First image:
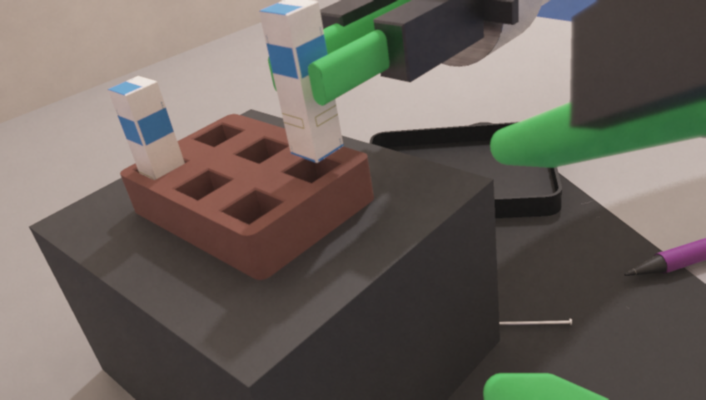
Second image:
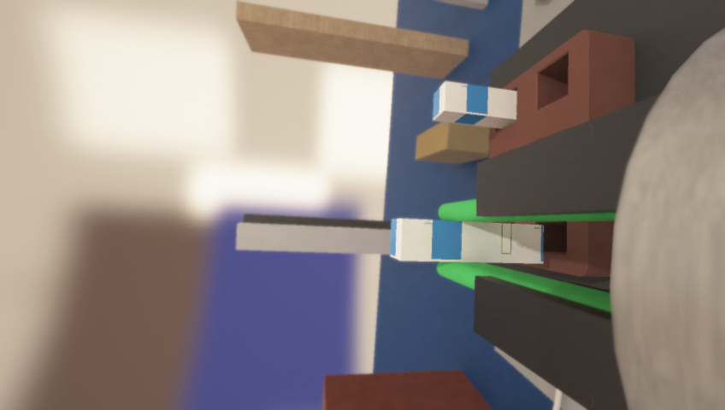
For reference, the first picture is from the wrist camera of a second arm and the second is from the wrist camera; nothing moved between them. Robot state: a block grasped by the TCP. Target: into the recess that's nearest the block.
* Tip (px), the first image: (317, 150)
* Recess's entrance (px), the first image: (312, 166)
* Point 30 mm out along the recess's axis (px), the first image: (300, 112)
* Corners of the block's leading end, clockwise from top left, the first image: (291, 154), (317, 138), (343, 146), (317, 163)
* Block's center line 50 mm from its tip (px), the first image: (297, 52)
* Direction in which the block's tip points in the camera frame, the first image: [0.15, 0.83, 0.54]
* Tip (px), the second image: (530, 243)
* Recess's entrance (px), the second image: (548, 232)
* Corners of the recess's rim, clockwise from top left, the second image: (534, 212), (565, 210), (565, 255), (533, 251)
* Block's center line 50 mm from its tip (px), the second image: (437, 239)
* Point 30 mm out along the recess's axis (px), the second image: (495, 229)
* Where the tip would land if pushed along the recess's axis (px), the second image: (549, 243)
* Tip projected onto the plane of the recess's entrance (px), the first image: (321, 169)
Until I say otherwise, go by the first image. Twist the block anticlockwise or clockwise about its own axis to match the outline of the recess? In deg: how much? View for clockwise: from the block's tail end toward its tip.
0°
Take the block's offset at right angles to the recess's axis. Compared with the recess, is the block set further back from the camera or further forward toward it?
Further forward
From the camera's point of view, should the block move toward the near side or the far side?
Toward the far side.
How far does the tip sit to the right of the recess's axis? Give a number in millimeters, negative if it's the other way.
4
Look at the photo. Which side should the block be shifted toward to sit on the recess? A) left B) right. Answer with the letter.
A
